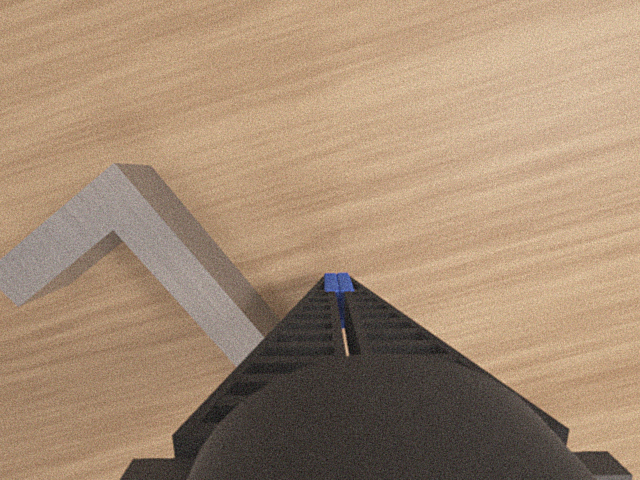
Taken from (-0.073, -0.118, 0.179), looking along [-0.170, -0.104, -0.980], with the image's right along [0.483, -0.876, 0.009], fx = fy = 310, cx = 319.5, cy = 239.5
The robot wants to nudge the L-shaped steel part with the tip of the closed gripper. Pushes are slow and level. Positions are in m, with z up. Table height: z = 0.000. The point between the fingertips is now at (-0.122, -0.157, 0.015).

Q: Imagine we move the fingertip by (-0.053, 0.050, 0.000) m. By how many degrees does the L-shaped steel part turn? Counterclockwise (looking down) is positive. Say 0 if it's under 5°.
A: -23

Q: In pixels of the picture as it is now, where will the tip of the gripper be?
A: (215, 327)

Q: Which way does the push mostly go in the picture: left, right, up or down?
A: left

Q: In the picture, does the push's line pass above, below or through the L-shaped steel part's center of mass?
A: Below it
